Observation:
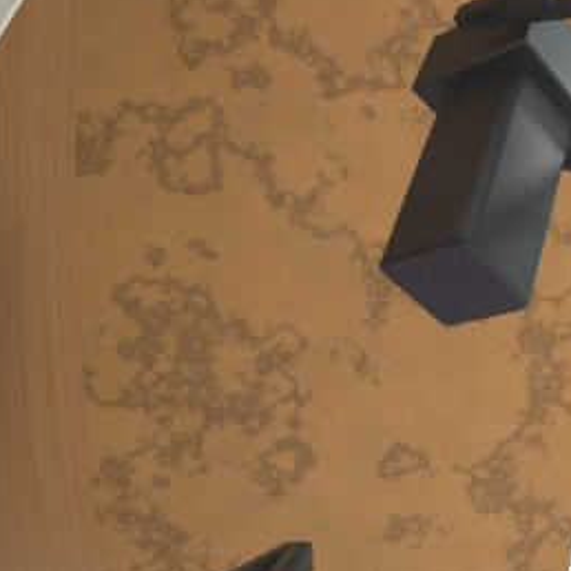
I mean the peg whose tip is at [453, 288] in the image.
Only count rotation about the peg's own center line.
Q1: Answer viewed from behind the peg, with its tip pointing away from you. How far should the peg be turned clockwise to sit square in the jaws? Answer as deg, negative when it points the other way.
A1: -17
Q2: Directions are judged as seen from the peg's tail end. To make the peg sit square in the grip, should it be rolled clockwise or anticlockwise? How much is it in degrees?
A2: 17° anticlockwise
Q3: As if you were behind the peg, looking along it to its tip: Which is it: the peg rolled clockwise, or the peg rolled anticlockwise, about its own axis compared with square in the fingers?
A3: Clockwise
